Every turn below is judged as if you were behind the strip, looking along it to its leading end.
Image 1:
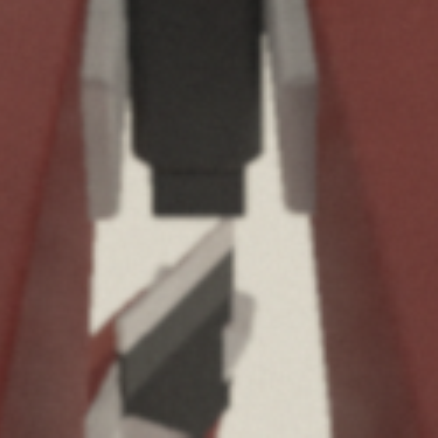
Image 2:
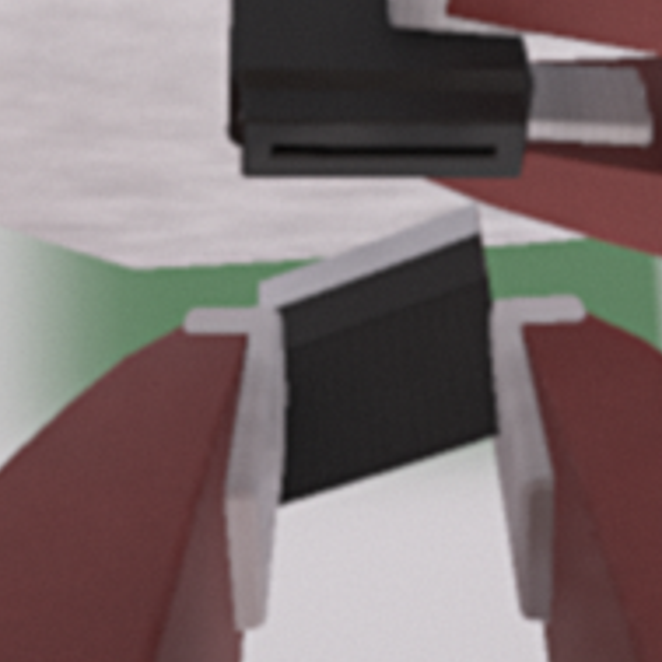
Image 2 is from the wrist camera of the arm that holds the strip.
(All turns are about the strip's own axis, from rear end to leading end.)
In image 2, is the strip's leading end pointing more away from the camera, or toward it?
Away
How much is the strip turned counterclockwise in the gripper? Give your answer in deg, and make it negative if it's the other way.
23.1
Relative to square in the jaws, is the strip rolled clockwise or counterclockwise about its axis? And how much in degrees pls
23.1° counterclockwise
